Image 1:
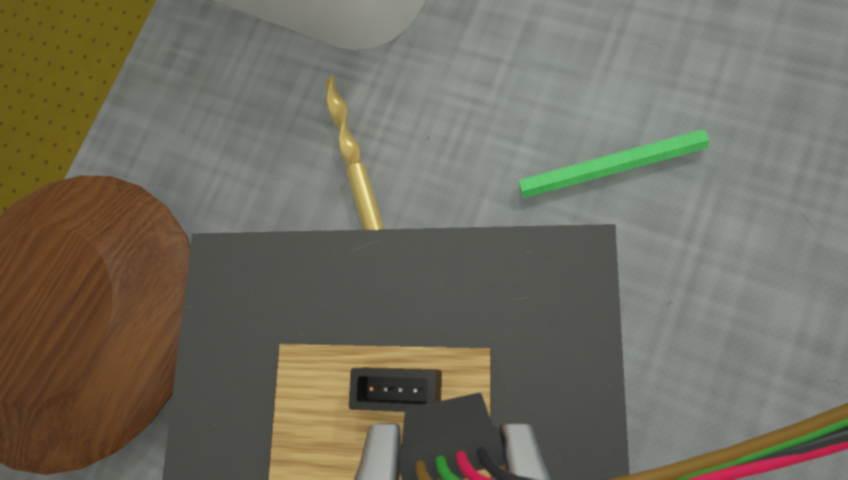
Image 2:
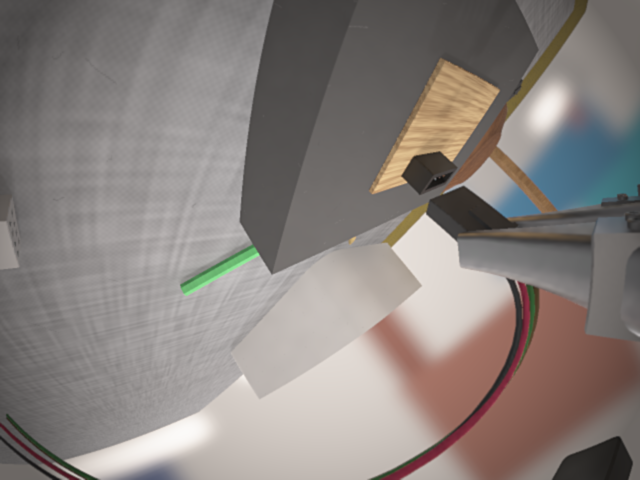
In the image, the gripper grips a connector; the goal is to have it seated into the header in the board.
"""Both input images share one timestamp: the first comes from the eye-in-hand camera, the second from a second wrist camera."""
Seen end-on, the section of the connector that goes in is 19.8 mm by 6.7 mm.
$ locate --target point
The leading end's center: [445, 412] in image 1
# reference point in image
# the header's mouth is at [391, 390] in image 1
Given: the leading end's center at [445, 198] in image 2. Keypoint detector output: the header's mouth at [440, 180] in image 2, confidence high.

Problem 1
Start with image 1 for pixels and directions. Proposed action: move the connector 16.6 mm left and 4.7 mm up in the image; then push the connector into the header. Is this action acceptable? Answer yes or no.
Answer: No. Tilt the connector's back end 11 degrees left and 15 degrees up in the image, pivoting on its leading end. Twist it 12 degrees clockwise, as seen from its back end. Then make that move, and guide it straight in.

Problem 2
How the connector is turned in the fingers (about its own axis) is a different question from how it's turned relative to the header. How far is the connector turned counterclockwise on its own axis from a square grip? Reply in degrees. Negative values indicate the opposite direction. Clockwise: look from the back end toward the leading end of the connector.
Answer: +12
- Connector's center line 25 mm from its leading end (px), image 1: [450, 457]
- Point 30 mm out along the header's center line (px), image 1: [358, 398]
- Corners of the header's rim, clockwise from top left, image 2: [433, 178], [453, 171], [445, 182], [424, 190]
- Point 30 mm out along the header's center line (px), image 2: [489, 233]
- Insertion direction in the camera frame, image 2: [-0.57, -0.74, 0.36]
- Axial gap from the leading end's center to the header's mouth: 10.1 mm
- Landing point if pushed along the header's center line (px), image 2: [426, 179]
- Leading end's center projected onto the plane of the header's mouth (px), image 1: [451, 408]

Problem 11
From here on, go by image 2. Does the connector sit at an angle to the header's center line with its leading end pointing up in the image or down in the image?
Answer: Down

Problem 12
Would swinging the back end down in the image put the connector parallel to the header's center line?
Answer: Yes
